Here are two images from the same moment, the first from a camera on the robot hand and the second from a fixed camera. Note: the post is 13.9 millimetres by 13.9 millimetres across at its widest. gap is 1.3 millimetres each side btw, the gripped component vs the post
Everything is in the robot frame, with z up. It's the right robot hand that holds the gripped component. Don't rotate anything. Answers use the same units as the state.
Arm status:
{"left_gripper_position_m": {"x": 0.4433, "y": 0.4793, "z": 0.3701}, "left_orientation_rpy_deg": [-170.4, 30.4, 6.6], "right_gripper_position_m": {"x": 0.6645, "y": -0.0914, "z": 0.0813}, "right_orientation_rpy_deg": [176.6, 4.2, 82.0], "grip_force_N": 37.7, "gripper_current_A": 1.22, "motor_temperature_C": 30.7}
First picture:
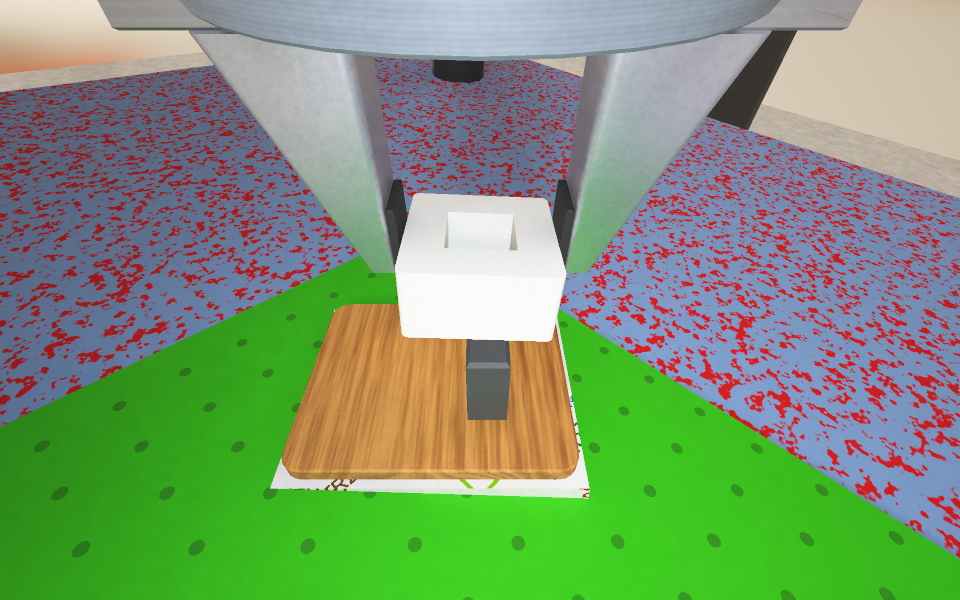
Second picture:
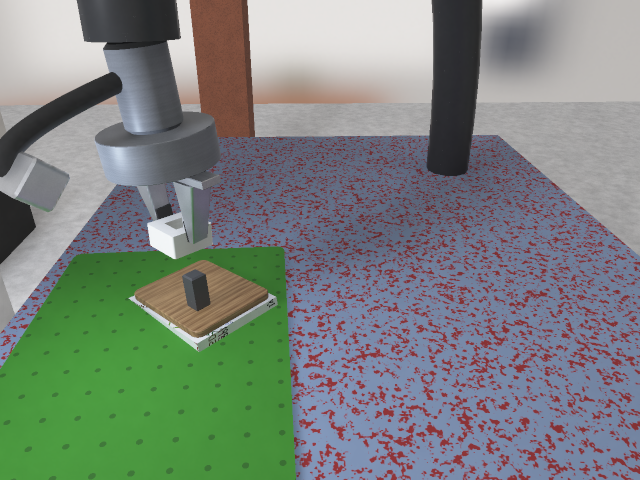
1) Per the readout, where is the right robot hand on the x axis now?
0.6645
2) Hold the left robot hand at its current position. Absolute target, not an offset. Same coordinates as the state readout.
{"x": 0.4433, "y": 0.4793, "z": 0.3701}
